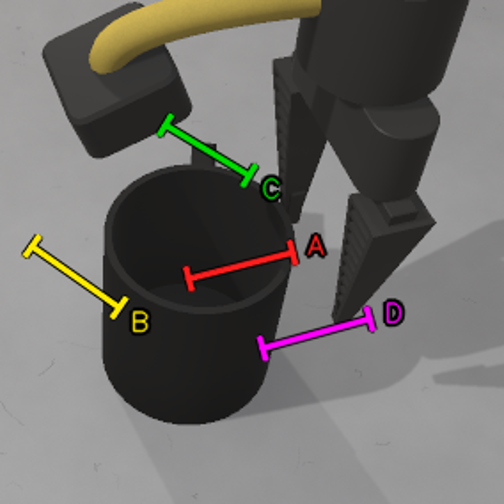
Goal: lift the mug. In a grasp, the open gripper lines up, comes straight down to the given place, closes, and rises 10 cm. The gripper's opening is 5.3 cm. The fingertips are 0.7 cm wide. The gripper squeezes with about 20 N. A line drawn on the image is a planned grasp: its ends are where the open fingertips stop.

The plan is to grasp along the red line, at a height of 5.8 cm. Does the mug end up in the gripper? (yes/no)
yes
